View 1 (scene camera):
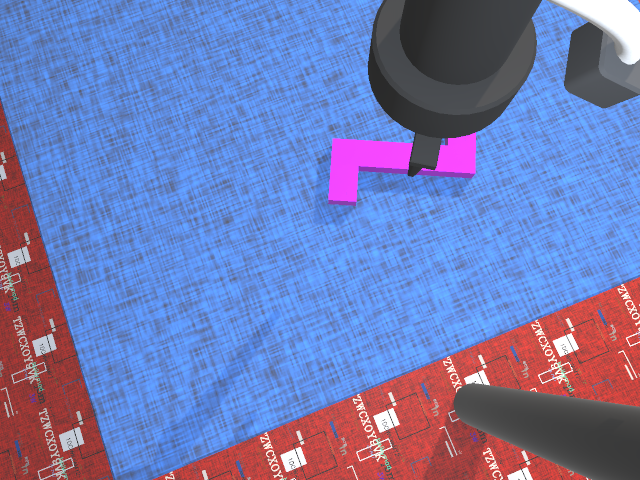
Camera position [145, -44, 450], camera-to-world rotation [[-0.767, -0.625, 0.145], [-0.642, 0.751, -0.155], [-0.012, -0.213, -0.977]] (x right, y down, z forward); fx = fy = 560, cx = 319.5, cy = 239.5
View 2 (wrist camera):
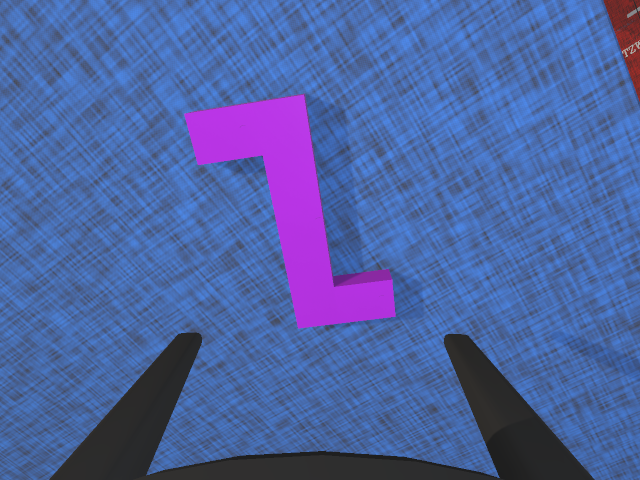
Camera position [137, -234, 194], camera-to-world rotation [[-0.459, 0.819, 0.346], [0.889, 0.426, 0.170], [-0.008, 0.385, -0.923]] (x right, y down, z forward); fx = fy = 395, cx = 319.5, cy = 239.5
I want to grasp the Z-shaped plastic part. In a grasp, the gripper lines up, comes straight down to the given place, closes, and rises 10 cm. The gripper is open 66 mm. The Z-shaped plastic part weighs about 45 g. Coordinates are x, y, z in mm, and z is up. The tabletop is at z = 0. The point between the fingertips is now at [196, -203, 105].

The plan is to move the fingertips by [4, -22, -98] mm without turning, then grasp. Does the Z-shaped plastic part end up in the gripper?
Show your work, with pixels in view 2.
Open fingertips: [213, 205] and [346, 205]
Their height above the table: 6 mm
Way in: clear.
The fingers overlap it by 6 mm from their tips.
Width at the pads: 23 mm
Once gripped, the pads press on it about 10° from head-on.
Weight: about 45 g
Center of mass: [301, 221], 9 mm horizontally from the middle of where it's gripped
The pads can hold that.
Answer: Yes.

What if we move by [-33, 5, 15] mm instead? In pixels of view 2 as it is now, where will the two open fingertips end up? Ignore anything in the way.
[258, 276] and [572, 277]

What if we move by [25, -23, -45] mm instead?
[155, 291] and [324, 292]

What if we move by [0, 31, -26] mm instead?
[305, 326] and [497, 327]

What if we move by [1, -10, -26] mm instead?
[193, 280] and [394, 281]
